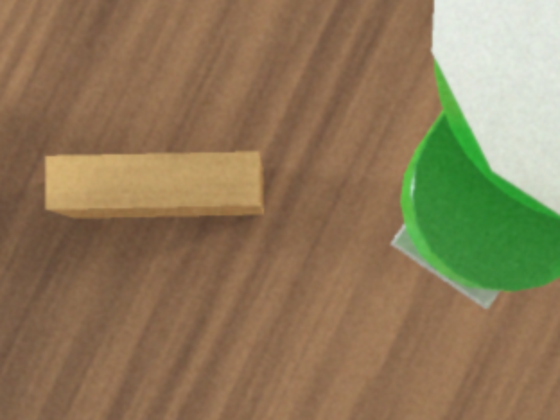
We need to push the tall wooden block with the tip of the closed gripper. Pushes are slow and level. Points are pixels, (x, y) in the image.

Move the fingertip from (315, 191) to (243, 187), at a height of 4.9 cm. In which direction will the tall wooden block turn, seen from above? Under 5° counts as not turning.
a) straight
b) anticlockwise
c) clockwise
a

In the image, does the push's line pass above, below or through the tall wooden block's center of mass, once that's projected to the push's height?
Through it

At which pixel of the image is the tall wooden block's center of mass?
(161, 187)

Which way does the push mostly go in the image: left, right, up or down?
left
